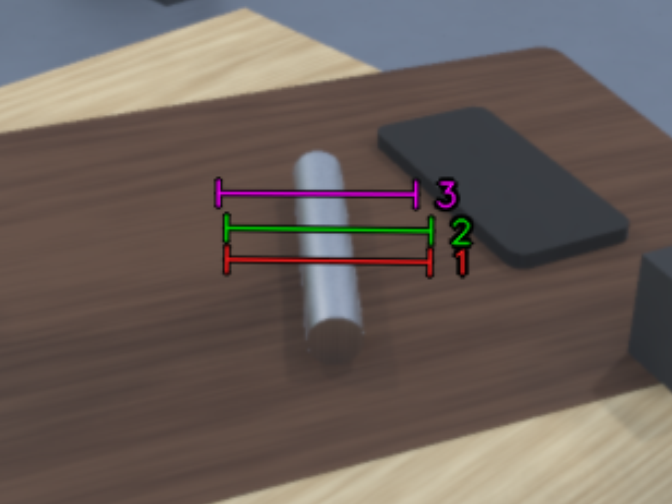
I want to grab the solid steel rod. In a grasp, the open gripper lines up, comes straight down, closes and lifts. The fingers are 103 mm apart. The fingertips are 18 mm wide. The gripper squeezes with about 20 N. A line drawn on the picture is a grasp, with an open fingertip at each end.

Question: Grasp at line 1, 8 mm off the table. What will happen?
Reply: It's held firmly, and lifts cleanly.
